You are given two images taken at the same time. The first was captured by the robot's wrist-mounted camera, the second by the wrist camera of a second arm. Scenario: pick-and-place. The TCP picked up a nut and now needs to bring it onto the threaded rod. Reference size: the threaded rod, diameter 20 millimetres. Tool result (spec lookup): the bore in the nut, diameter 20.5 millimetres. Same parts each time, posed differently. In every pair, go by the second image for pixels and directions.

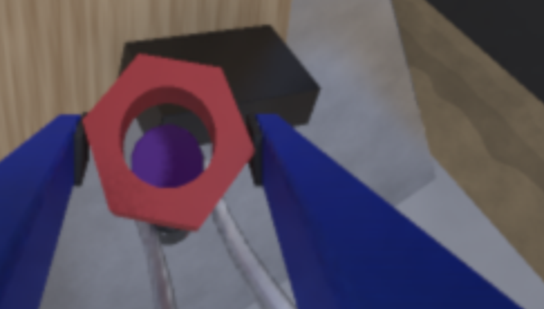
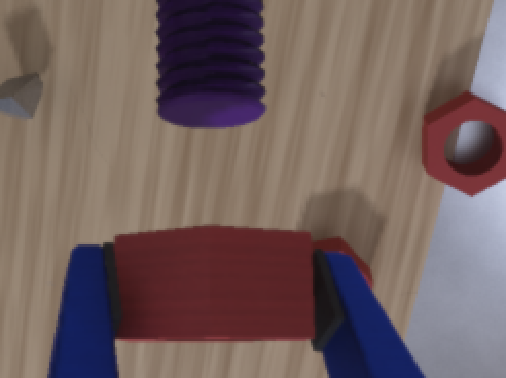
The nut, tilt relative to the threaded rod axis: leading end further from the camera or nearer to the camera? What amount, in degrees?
0.2° further
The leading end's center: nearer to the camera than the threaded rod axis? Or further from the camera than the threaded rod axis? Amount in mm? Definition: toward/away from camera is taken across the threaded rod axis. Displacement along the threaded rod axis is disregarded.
0 mm
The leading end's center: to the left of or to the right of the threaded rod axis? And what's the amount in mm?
0 mm
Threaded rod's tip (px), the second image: (211, 115)
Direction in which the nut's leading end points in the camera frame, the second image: [0.00, -0.99, 0.17]

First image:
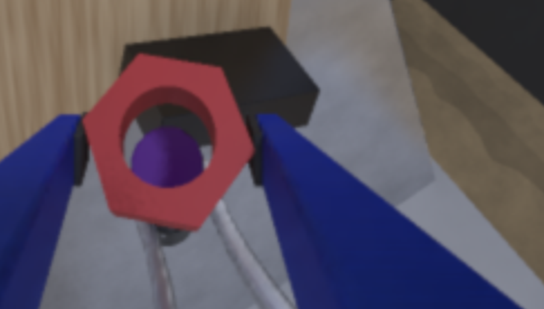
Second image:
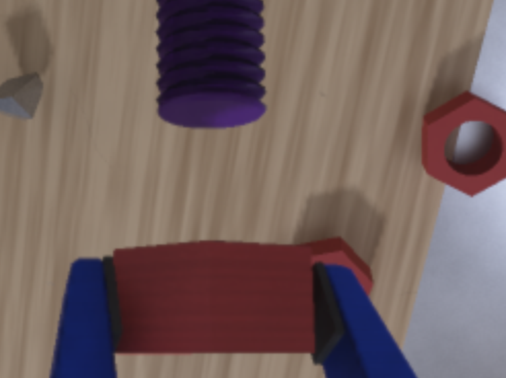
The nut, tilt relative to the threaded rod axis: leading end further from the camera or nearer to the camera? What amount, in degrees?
0.0°
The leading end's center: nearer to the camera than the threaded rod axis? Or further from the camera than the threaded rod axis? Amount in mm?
0 mm
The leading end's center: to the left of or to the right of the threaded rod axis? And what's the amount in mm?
0 mm
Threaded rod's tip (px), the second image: (211, 115)
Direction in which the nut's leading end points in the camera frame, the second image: [0.00, -0.99, 0.17]
